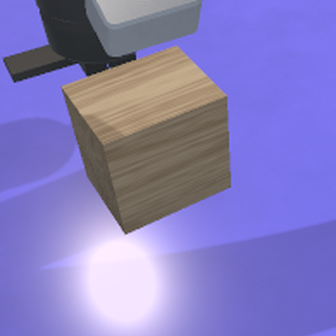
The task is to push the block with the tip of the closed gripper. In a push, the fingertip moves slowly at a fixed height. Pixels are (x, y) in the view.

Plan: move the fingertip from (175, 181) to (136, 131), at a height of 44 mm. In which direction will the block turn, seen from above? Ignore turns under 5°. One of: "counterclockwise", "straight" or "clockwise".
clockwise
